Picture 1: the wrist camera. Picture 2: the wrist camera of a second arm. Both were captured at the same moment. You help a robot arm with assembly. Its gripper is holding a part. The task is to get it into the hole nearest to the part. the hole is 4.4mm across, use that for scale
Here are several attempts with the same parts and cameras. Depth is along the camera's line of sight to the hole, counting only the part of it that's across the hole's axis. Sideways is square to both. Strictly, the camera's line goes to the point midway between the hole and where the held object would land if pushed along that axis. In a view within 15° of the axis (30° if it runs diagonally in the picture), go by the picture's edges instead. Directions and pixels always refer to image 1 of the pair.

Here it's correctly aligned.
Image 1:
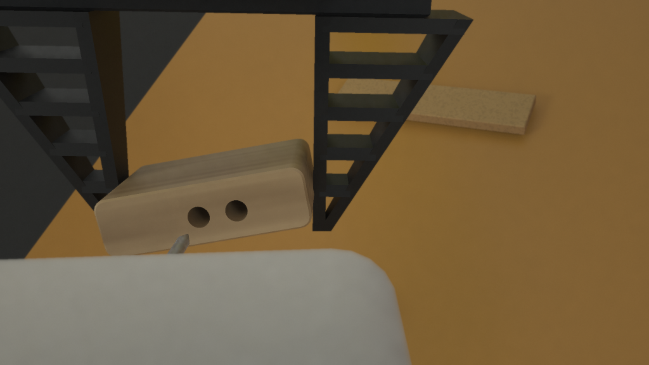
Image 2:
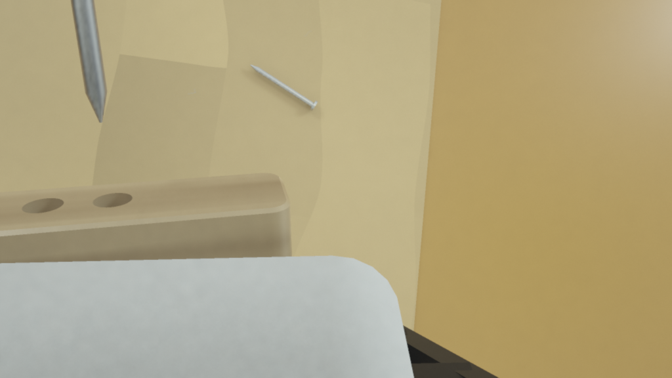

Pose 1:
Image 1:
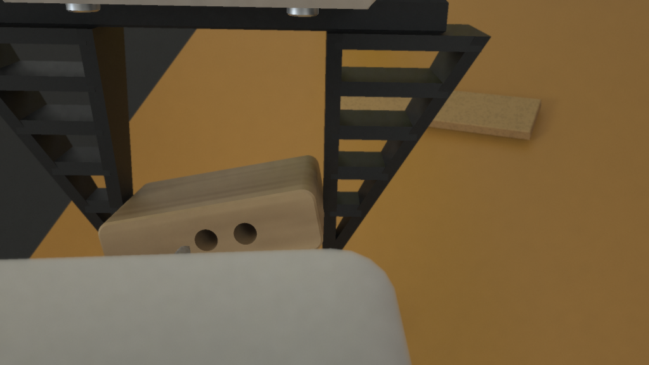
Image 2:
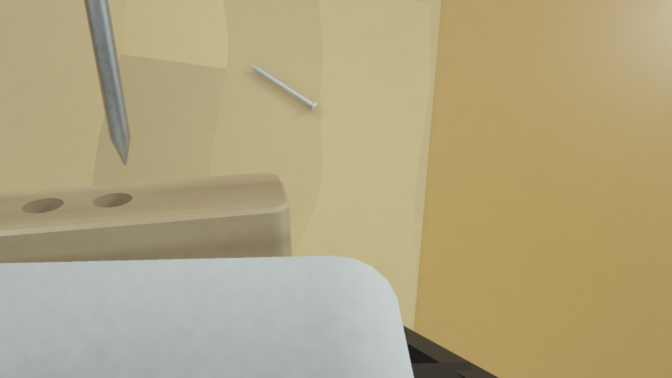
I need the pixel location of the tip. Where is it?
(188, 246)
